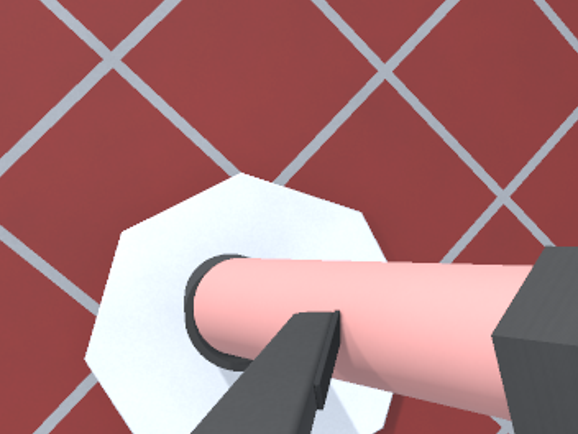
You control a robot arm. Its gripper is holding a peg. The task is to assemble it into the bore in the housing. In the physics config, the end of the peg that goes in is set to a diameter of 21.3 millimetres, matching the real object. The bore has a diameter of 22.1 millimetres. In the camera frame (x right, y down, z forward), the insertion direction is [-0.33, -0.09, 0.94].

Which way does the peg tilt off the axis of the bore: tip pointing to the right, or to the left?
Left
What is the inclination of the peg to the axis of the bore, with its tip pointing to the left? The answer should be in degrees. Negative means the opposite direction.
22
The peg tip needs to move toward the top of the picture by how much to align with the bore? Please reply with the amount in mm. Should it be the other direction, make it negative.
-2.4
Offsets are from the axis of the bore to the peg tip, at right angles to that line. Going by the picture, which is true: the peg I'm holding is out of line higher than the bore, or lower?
higher
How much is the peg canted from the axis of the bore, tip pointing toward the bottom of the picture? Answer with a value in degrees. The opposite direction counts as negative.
0
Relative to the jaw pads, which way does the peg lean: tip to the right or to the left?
Left
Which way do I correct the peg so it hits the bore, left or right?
right
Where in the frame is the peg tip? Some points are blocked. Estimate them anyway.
[240, 306]
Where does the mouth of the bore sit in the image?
[244, 315]
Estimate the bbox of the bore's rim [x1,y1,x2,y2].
[193, 266, 294, 364]
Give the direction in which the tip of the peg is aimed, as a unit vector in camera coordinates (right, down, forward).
[-0.66, -0.07, 0.75]
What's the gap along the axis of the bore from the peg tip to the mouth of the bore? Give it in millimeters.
Unclear when looking along the axis: probably 0 to 17 mm. A look from the side would settle it.
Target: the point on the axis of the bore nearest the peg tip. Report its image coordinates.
[246, 317]
